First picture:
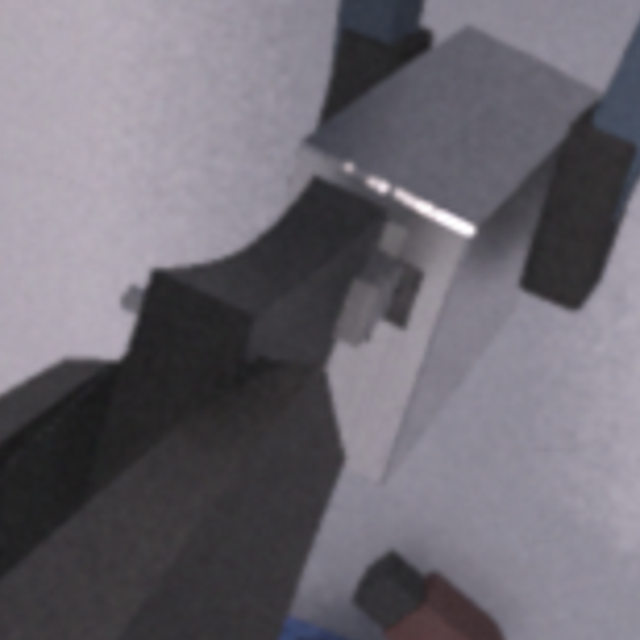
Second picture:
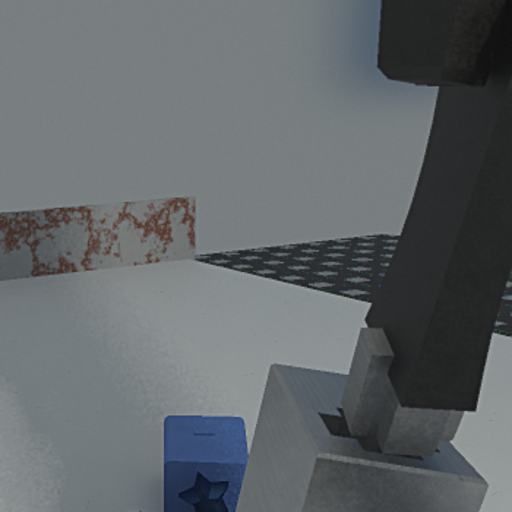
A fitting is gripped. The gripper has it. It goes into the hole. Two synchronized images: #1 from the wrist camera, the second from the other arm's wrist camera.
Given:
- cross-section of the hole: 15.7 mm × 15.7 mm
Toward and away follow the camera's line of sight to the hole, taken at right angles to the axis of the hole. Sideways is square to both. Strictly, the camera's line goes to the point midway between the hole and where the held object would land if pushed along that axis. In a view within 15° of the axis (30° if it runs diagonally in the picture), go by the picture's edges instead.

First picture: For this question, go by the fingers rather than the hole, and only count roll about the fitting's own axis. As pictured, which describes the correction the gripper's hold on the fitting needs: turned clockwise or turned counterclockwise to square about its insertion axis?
It needs to be turned counterclockwise.
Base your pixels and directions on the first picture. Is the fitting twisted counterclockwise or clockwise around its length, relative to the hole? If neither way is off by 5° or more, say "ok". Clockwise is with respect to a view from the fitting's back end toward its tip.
ok
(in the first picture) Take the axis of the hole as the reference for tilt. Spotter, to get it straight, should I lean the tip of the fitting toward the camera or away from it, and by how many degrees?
Toward the camera, 18°
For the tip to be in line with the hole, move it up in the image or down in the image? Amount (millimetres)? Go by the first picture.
Down, 1.9 mm
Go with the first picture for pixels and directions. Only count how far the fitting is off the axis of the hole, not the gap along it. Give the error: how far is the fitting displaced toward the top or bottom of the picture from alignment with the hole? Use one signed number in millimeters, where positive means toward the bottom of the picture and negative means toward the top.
-1.9 mm
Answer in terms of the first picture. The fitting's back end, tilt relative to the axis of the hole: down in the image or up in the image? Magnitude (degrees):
Up, 1°
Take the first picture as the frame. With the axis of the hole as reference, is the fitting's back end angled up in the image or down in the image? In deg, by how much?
Up, 1°
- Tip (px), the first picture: [341, 262]
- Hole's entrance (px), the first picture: [356, 271]
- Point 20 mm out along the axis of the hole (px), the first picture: [275, 352]
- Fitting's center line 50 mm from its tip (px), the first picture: [193, 391]
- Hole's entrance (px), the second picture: [376, 431]
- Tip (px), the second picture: [393, 423]
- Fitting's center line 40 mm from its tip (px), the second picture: [480, 161]
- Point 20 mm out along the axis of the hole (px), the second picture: [415, 306]
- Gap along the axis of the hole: 2.4 mm
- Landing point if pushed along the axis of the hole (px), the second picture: [389, 438]
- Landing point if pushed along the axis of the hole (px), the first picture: [350, 253]
